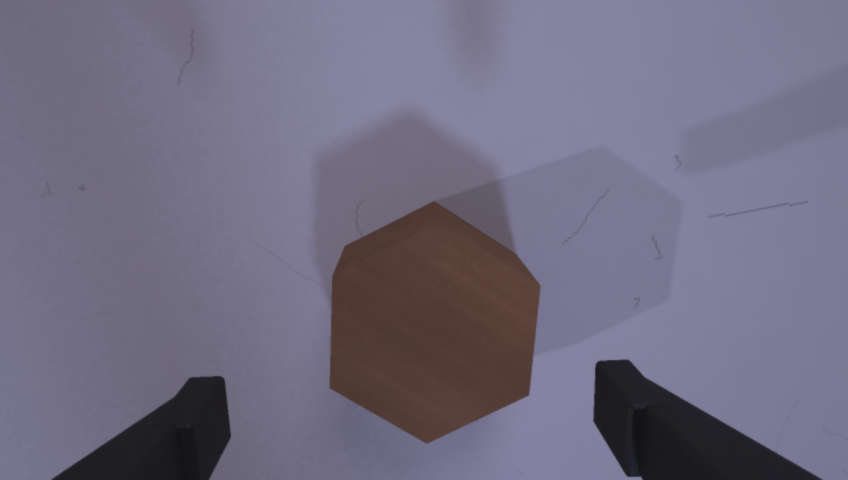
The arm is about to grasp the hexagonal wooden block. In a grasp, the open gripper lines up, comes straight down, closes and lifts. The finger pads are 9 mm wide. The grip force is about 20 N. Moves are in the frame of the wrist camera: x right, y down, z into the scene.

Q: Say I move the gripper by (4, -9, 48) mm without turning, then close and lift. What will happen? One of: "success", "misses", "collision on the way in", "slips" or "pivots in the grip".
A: success

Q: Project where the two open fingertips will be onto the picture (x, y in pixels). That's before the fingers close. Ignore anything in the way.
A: (311, 312) and (554, 303)

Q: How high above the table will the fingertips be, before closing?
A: 23 mm
